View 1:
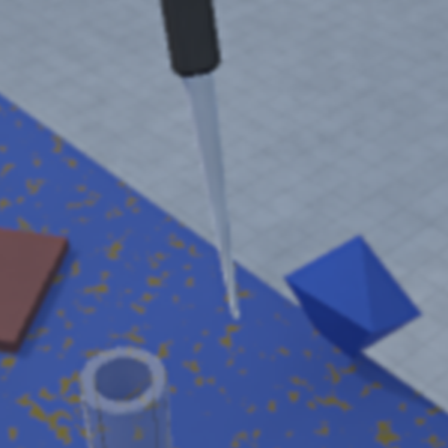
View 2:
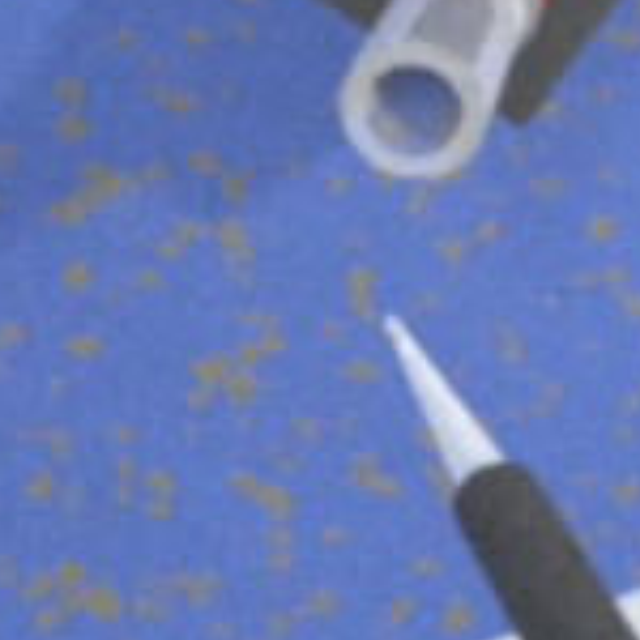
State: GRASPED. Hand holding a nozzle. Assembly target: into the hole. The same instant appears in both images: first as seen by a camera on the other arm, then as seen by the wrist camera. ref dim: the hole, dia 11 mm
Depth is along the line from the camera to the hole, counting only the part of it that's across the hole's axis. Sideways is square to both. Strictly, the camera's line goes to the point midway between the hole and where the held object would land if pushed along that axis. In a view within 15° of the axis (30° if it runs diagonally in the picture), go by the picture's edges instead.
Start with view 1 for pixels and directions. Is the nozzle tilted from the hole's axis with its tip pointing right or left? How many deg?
Right, 7 degrees

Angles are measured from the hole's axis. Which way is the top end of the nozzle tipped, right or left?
It's tipped left.

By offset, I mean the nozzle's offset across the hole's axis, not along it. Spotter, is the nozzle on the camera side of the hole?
No

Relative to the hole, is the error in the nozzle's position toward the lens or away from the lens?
Away from the lens

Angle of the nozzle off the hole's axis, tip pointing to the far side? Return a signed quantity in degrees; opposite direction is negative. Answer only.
-20

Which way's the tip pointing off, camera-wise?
Toward the camera.
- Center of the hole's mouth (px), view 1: (123, 378)
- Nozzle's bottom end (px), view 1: (235, 317)
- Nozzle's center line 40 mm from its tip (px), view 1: (201, 94)
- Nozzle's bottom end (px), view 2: (390, 321)
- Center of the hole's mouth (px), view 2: (413, 111)
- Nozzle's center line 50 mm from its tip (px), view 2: (513, 528)
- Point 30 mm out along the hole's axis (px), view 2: (367, 206)
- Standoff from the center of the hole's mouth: 10.2 mm
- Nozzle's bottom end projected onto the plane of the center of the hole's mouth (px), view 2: (404, 284)
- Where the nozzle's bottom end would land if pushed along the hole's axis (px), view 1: (235, 356)
